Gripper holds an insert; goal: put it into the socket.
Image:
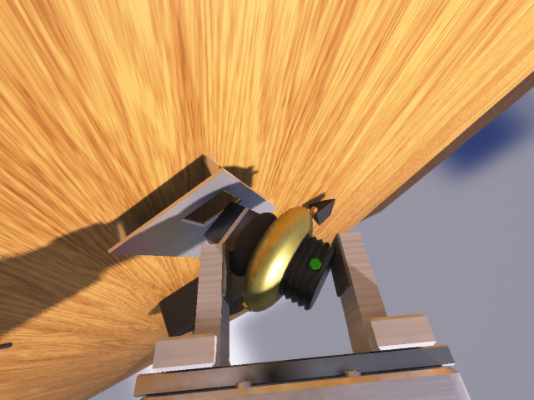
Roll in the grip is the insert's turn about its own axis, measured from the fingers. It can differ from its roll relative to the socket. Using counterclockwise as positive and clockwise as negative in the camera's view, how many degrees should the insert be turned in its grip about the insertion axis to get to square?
-11°
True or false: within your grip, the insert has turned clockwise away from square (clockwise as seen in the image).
False
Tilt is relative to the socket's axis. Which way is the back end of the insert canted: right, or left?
It's canted right.
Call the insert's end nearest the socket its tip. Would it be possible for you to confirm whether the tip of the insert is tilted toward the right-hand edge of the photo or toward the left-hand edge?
It is tilted toward the left-hand edge.
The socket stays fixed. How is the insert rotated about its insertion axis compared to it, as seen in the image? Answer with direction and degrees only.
clockwise 24 degrees
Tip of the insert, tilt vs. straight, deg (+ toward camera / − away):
-14°
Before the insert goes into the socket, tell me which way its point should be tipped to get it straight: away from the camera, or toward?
Toward
